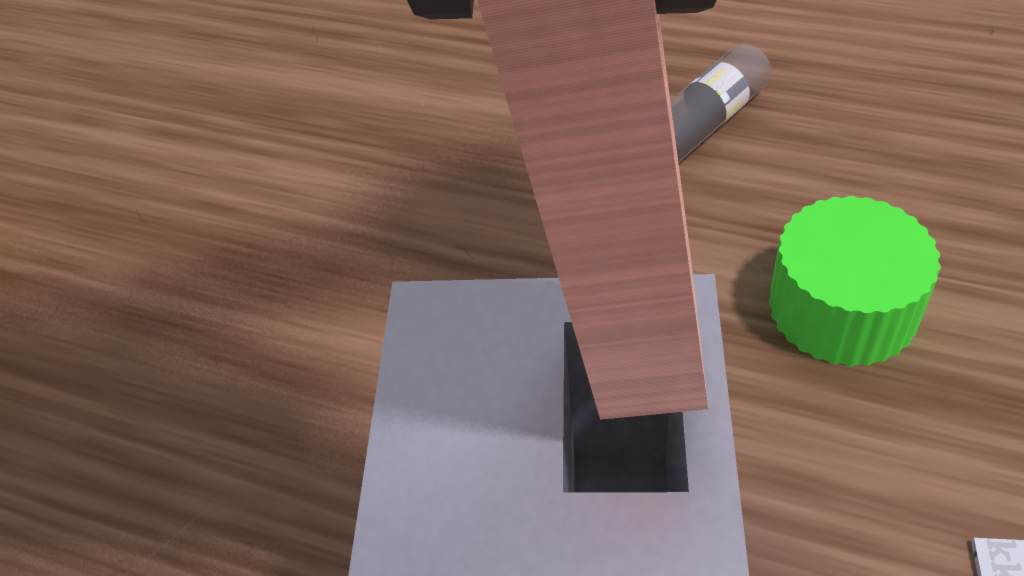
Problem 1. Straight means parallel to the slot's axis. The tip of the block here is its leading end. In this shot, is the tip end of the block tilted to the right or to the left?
It's tilted to the right.
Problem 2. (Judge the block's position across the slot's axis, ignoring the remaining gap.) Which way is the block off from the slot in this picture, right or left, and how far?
Right, 3.4 mm
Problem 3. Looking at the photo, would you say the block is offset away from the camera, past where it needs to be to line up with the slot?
Yes
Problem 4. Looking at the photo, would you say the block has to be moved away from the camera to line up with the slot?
No
